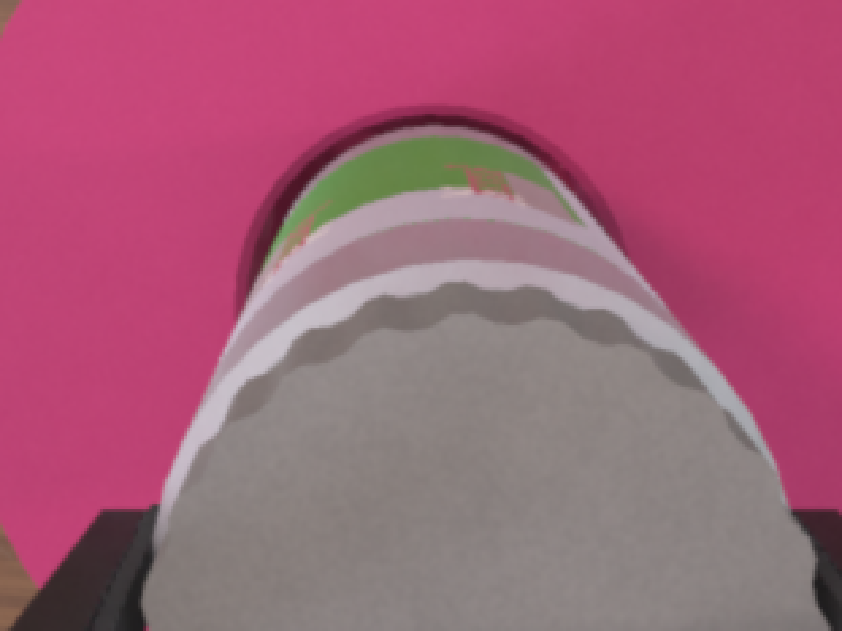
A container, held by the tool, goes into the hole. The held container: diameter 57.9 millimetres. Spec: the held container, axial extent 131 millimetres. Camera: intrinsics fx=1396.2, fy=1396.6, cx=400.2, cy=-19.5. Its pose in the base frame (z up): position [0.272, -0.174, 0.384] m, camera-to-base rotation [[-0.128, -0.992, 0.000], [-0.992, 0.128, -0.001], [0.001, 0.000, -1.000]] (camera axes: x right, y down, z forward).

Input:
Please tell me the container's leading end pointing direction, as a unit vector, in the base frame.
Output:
[0.00, 0.00, -1.00]
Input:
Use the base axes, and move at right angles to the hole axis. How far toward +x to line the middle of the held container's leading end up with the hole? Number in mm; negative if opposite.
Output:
-4
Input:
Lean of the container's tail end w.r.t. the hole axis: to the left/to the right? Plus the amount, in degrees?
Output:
0 degrees
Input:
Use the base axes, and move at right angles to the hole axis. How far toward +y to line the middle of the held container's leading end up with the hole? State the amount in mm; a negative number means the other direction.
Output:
+1
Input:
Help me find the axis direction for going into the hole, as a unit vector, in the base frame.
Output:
[0.00, 0.00, -1.00]
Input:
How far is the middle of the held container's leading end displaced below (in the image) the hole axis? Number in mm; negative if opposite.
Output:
-4
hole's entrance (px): [434, 304]
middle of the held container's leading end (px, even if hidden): [436, 291]
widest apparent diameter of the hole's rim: 378 px
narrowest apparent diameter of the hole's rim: 375 px
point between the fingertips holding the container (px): [468, 538]
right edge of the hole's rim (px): [623, 304]
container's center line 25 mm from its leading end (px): [440, 327]
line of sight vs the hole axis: 13 degrees
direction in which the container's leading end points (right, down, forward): [0.00, 0.00, 1.00]
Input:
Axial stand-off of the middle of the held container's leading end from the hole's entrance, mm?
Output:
Unclear from nearly end-on: about 0 to 21 mm. A look from the side would settle it.
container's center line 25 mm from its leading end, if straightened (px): [440, 327]
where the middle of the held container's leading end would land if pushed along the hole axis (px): [435, 282]
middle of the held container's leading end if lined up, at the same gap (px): [435, 314]
